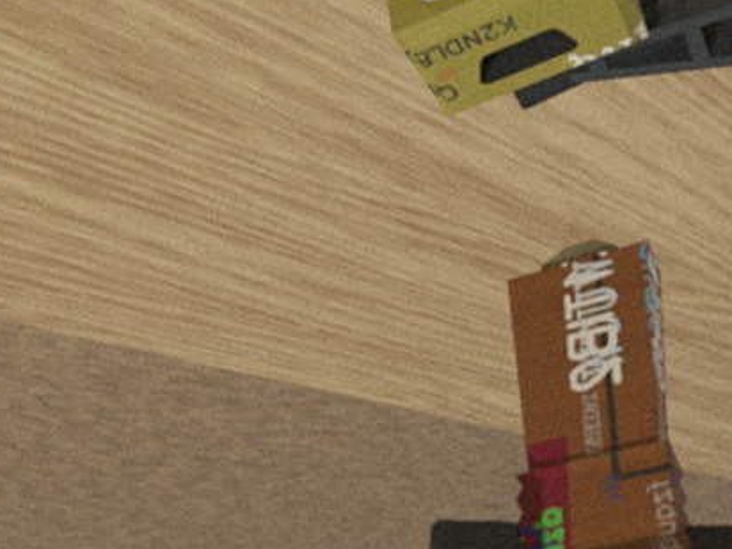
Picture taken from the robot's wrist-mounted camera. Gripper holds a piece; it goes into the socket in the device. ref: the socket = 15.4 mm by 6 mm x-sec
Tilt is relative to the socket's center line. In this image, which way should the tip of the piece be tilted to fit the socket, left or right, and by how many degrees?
Left, 5 degrees

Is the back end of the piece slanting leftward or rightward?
It slants leftward.

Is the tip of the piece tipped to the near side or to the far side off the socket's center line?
far side

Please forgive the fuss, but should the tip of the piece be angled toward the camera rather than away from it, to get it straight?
Yes

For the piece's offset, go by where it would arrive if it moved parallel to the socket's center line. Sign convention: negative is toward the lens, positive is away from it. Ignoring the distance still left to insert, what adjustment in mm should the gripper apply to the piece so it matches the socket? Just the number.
-9.6

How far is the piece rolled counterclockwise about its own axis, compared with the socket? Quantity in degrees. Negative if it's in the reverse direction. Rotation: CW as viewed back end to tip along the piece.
-2

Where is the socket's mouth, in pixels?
[524, 55]

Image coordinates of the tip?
[580, 247]

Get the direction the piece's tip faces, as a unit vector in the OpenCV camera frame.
[0.04, -0.74, 0.68]

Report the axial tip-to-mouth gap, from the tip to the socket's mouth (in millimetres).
28.7 mm

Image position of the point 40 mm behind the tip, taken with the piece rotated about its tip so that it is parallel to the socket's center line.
[638, 511]

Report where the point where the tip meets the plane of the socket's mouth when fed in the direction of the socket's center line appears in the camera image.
[547, 94]

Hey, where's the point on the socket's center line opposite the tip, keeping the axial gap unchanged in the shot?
[557, 212]
